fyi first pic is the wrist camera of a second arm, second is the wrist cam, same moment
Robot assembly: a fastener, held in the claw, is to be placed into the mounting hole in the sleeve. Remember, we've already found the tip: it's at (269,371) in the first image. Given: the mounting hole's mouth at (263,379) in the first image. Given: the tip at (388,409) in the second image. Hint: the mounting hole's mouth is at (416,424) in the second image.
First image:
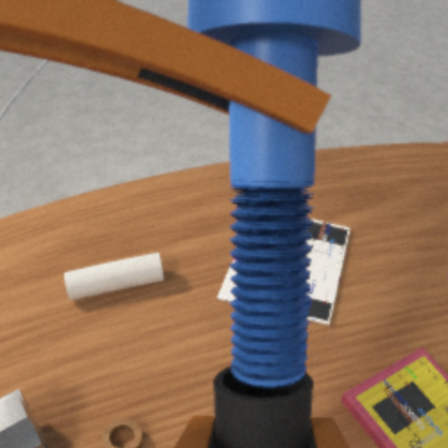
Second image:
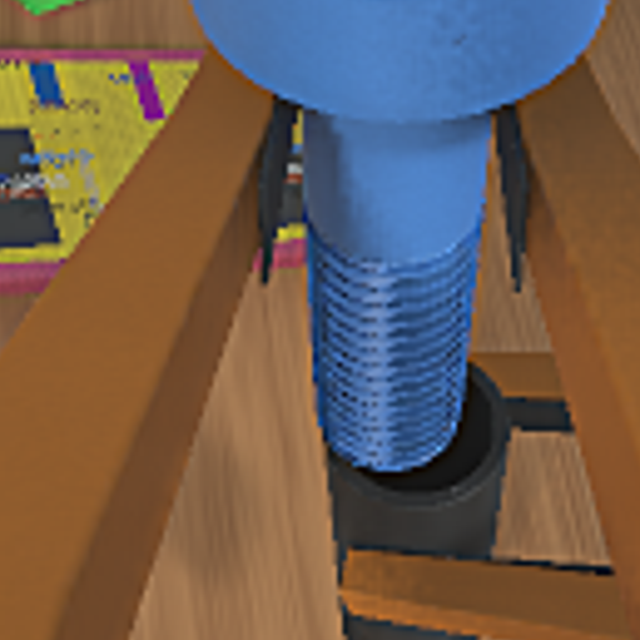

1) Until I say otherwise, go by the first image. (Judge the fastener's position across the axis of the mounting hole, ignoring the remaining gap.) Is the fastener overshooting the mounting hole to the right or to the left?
right

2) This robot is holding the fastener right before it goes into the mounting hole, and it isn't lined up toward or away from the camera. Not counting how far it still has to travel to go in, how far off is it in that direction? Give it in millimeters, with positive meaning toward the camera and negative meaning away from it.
-4 mm

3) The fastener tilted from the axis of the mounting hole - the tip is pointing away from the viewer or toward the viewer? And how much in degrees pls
1° away

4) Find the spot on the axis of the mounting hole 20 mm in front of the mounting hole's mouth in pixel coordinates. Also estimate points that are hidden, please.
(264,303)

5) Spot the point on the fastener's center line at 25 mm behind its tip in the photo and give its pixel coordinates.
(270,278)

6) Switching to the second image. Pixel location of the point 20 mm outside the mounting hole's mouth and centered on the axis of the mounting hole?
(418,347)

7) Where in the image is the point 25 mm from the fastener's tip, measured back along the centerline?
(390,310)

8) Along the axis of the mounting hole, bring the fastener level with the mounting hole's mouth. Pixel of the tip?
(388,411)

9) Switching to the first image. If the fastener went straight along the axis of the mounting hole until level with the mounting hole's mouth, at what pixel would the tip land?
(269,372)
